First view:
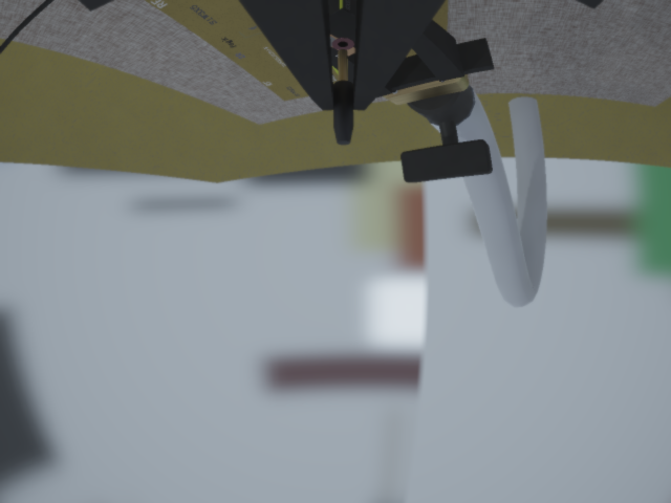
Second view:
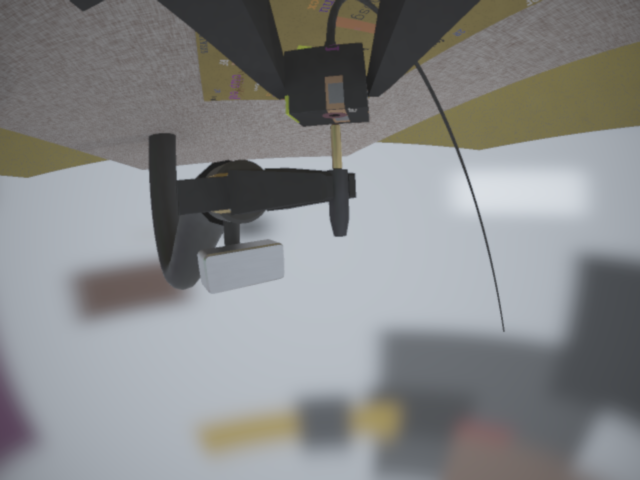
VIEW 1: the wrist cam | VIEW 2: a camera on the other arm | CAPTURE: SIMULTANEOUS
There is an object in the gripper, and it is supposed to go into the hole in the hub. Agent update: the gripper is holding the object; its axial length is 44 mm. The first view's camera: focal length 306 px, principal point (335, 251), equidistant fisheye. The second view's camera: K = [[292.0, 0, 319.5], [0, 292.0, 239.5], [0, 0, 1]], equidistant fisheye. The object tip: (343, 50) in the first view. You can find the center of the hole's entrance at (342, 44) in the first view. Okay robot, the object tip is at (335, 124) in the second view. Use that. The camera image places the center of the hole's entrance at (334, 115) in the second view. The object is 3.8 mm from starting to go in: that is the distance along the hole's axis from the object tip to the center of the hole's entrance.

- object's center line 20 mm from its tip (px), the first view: (343, 89)
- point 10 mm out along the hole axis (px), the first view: (343, 62)
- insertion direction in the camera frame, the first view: [0.00, -1.00, -0.03]
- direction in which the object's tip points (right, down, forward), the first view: [0.00, -1.00, -0.03]
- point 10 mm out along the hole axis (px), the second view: (335, 139)
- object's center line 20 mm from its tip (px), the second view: (337, 174)
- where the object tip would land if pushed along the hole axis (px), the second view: (334, 115)
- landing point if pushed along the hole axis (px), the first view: (342, 44)
